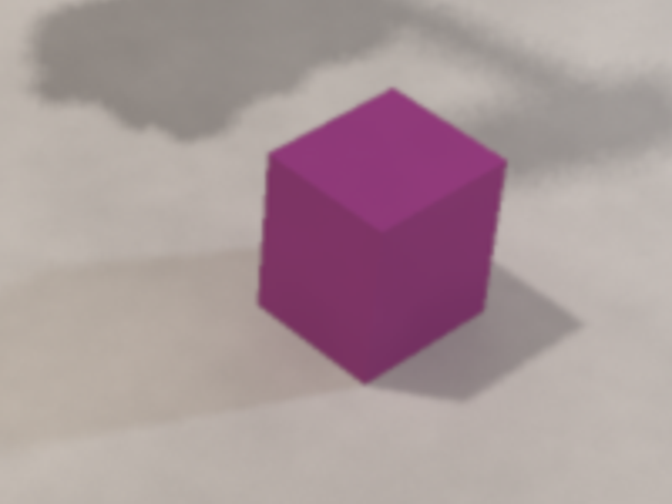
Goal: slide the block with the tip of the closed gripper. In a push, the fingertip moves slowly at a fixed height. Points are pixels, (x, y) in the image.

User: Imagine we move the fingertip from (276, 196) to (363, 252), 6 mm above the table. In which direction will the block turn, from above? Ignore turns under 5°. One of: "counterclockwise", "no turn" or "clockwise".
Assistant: clockwise
